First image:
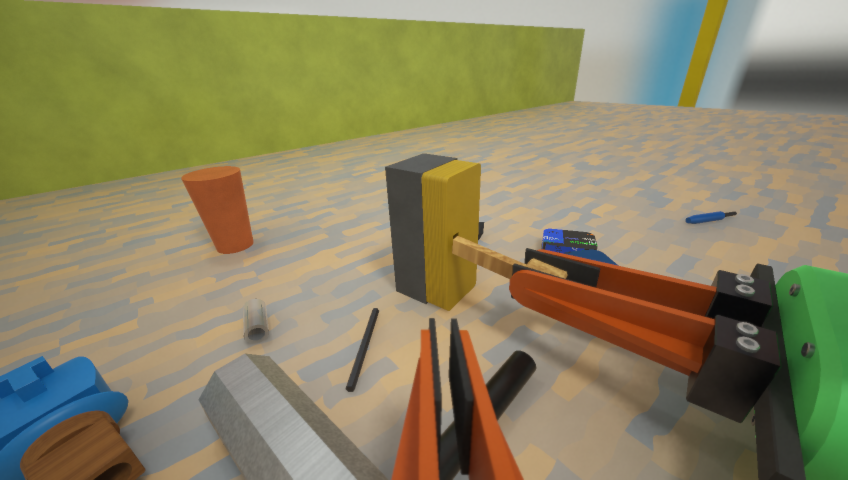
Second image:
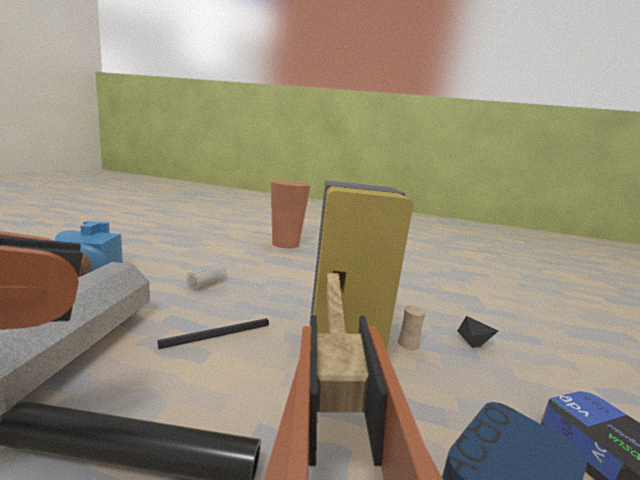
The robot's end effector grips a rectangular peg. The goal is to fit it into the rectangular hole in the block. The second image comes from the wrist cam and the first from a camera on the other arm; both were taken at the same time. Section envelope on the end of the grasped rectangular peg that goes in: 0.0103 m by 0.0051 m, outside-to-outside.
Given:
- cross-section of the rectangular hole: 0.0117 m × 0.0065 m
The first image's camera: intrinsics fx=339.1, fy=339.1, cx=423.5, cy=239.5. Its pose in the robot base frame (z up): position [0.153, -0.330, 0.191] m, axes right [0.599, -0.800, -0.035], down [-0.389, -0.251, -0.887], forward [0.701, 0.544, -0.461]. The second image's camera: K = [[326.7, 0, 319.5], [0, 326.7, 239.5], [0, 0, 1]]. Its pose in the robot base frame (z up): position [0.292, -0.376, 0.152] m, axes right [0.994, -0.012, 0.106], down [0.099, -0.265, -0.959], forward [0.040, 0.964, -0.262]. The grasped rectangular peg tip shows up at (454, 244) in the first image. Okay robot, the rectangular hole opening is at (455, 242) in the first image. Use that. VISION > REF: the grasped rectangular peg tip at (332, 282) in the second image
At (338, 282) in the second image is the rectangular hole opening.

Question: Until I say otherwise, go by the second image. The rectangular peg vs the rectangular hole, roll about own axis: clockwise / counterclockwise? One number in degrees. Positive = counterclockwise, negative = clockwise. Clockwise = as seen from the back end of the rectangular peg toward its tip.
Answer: 5

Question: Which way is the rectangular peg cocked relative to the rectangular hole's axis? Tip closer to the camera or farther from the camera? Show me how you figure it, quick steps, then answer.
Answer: Tip at (332, 282)
50 mm back along its center line: (338, 360)
If it were straight, that would be at (340, 343)
The difference has a component of 17.1 px farther from the camera
At about 2.69 px/mm, that's 17.1 / 2.69 = 6.4 mm
Its back end leans asin(6.4 / 50) = 7° that way, so its tip points closer to the camera
Answer: Closer

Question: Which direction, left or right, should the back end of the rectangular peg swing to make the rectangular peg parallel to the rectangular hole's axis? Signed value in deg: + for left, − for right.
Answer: -2

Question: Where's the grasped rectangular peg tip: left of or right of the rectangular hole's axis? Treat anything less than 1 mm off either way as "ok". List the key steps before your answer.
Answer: Tip at (332, 282), rectangular hole at (338, 282)
Gap along the axis ≈ 0.8 mm
Pushed straight in, it lands at (332, 282)
Its miss has a component of 5.5 px left
Scale that way ≈ 2.12 px/mm
Offset = 5.5 / 2.12 = 2.6 mm
Answer: Left
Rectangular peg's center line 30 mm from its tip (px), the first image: (499, 264)
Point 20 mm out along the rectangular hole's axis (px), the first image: (485, 251)
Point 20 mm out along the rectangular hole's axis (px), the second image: (341, 301)
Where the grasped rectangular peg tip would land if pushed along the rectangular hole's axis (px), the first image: (453, 244)
